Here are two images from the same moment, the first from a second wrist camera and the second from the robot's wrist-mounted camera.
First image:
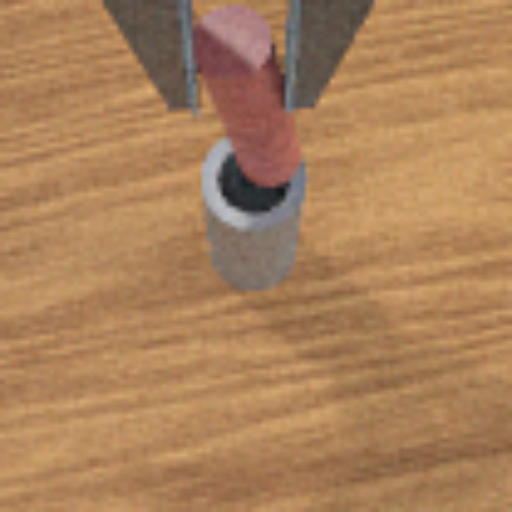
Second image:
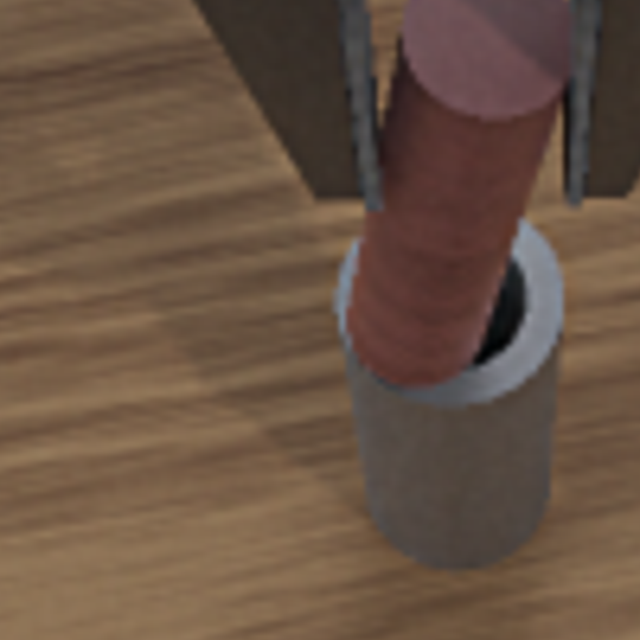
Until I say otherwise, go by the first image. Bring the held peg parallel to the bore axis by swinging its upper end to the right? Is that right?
Yes

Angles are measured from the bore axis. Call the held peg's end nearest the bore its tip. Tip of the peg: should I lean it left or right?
Left.

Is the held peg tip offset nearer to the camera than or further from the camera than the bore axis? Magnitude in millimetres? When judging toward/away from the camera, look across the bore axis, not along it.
2.6 mm further

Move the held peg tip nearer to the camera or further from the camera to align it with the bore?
Nearer

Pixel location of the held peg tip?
(269, 155)

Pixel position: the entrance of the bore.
(253, 179)

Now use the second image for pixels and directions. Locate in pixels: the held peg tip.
(415, 322)

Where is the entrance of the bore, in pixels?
(450, 298)

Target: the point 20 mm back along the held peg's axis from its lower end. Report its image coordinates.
(452, 180)

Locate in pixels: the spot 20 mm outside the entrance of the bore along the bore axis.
(444, 155)

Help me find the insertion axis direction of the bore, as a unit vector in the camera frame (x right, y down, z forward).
[0.00, 0.24, 0.97]

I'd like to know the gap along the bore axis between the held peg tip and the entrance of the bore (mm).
2.3

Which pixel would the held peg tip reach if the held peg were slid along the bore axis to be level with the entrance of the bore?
(416, 336)

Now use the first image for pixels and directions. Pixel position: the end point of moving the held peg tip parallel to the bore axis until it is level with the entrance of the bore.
(269, 161)
